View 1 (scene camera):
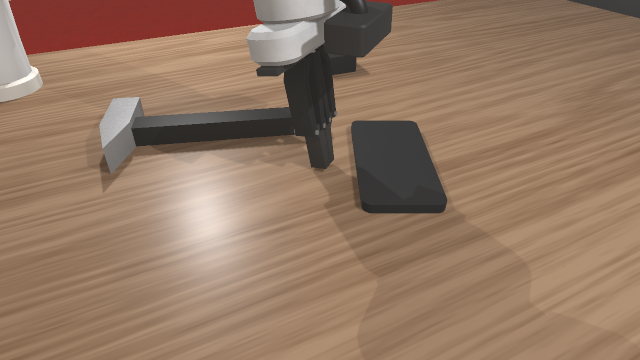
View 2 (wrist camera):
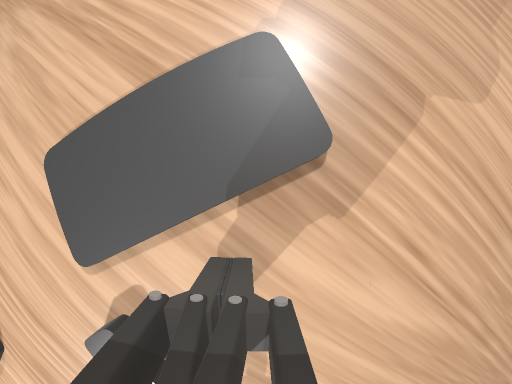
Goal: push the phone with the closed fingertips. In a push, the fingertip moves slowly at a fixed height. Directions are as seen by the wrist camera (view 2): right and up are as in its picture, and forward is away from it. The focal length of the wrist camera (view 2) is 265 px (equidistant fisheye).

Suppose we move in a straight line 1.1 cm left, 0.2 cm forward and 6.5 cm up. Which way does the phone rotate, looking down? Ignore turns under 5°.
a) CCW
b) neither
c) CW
a

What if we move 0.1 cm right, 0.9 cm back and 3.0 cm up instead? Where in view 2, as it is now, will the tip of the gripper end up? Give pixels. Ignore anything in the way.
(231, 216)
